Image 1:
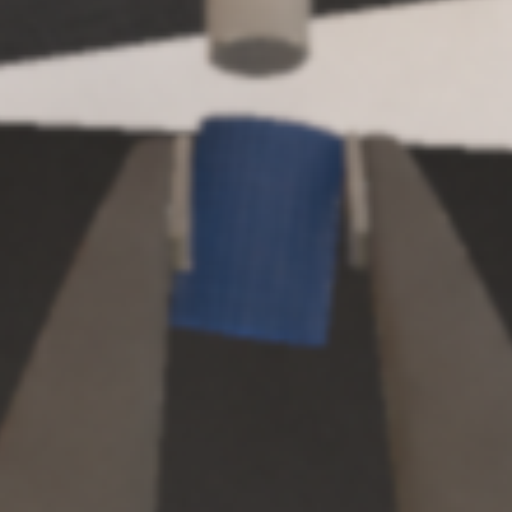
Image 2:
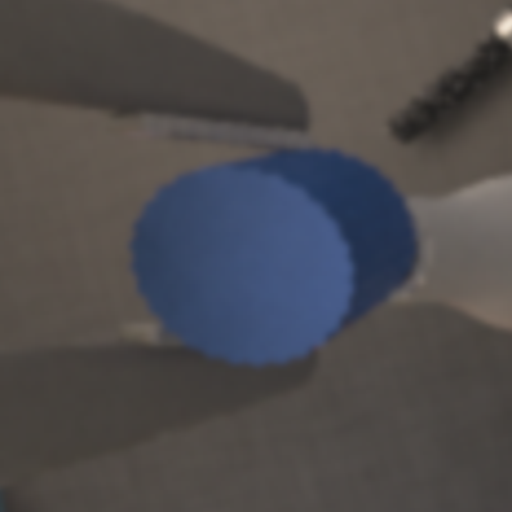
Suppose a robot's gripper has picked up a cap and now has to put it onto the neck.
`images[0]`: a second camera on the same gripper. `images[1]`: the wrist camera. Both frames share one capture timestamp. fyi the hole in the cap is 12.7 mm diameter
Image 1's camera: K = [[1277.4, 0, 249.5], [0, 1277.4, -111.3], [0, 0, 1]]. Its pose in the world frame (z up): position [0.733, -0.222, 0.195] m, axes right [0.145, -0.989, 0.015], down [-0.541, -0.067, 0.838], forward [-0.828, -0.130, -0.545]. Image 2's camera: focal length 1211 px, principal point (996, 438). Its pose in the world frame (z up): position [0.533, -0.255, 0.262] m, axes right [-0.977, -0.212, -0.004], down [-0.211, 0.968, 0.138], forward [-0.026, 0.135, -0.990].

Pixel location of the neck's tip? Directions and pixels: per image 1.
(258, 57)
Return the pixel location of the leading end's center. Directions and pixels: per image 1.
(272, 130)
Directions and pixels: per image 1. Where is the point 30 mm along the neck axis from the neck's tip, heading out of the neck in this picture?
(264, 320)
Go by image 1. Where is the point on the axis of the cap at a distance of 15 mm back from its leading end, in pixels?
(254, 268)
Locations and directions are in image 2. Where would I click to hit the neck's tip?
(373, 248)
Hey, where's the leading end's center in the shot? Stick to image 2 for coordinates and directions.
(326, 232)
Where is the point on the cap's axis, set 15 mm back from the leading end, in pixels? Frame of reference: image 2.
(272, 255)
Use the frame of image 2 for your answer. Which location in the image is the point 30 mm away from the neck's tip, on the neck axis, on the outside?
(187, 241)
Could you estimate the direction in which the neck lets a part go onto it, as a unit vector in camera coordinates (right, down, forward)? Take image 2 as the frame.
[0.00, -0.14, 0.99]
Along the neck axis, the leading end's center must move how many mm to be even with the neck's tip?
9.1 mm
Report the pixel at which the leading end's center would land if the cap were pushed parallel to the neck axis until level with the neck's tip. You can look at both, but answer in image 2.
(373, 235)
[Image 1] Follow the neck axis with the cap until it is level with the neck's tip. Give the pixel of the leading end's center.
(271, 57)
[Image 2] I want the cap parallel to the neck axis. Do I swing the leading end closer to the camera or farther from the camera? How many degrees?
12° closer
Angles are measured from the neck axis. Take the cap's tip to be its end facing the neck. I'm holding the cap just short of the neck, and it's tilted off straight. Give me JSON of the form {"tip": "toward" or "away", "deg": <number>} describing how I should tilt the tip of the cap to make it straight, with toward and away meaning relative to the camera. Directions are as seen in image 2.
{"tip": "toward", "deg": 12}
